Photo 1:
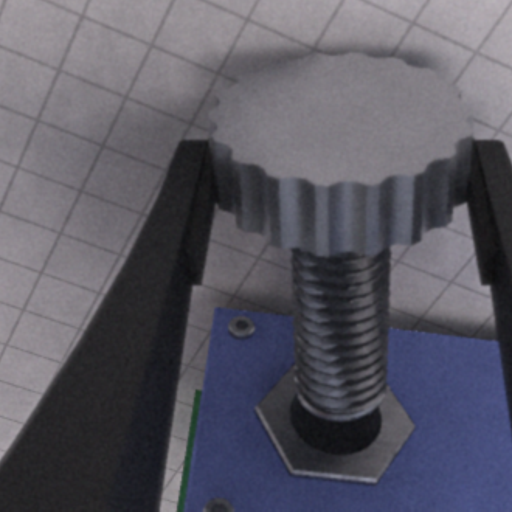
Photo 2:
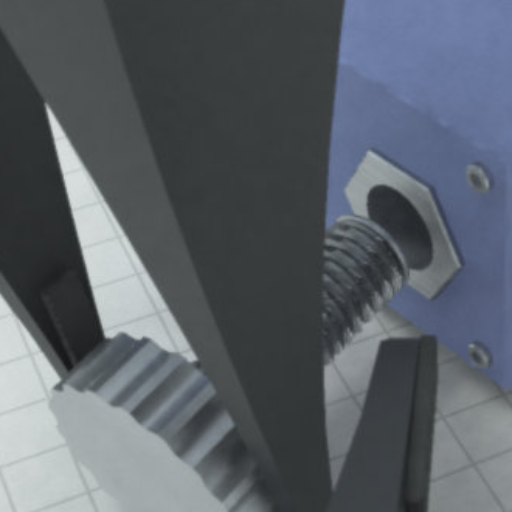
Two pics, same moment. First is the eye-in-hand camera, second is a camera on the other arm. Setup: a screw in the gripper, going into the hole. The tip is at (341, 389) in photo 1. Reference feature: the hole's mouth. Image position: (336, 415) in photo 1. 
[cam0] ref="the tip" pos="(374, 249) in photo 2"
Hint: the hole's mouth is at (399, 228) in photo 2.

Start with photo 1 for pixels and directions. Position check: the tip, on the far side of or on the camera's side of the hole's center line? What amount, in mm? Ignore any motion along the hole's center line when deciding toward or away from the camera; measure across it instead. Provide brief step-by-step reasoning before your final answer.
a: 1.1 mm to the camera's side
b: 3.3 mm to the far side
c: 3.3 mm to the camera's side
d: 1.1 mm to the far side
Photo 1: tip at (341, 389), hole at (336, 415)
Photo 2: tip at (374, 249), hole at (399, 228)
Let g be the gap along the axis, d the offset away from photo 1's camera, and s the offset to the right in photo 1
s ≈ -0.2 mm
In photo 1 it looks 4.4 mm out along the axis: 0.62 g + 0.79 d = 4.4
In photo 2 it looks 5.4 mm out along the axis: 0.87 g + 0.43 d + 0.26 s = 5.4
Solving: g = 5.7 mm, d = 1.1 mm
Final answer: d
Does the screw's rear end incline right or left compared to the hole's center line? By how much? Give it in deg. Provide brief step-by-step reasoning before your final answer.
Tip at (341, 389)
50 mm back along its center line: (341, 141)
If it were straight, that would be at (395, 167)
The difference has a component of 60.0 px left
At about 6.89 px/mm, that's 60.0 / 6.89 = 8.7 mm
Its rear end leans asin(8.7 / 50) = 10° that way, so its tip points right
Final answer: left, 10 degrees
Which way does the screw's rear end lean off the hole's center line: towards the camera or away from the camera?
away
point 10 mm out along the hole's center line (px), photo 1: (345, 378)
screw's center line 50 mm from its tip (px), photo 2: (168, 458)
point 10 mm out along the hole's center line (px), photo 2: (354, 256)
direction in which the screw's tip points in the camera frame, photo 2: [0.57, -0.65, 0.50]
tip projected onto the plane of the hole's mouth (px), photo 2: (399, 232)
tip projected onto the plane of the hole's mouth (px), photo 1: (335, 410)
